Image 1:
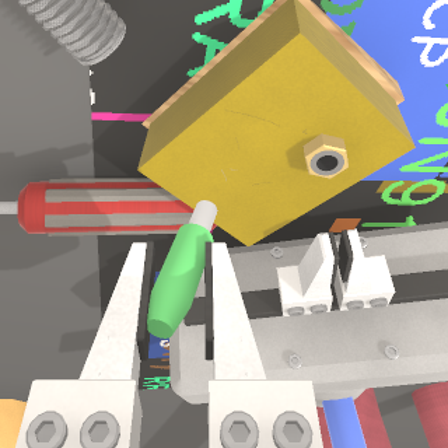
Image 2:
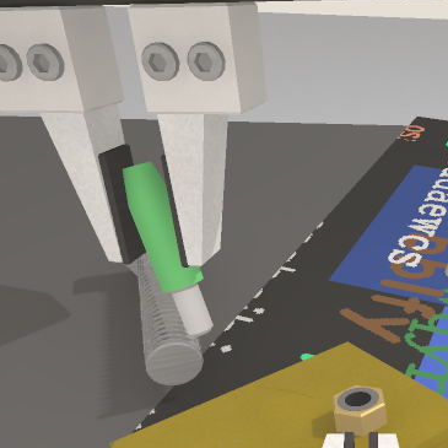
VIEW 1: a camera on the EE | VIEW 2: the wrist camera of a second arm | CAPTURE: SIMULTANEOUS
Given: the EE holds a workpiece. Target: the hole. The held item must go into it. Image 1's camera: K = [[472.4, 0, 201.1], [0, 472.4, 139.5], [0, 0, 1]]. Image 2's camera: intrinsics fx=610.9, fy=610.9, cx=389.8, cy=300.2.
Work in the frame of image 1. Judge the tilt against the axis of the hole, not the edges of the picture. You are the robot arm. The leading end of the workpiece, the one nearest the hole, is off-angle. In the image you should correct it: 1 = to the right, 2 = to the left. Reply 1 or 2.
2
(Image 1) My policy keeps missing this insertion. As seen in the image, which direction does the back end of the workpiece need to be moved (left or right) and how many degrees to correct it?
Right, 10.2 degrees
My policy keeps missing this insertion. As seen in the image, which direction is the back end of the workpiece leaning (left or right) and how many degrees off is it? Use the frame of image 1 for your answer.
Left, 10.2 degrees
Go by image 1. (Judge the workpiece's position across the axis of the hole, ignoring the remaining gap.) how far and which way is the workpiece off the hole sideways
31.6 mm left
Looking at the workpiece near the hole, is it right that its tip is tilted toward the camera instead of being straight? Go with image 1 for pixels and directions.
No
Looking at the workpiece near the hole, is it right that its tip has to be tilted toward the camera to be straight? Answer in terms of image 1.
Yes
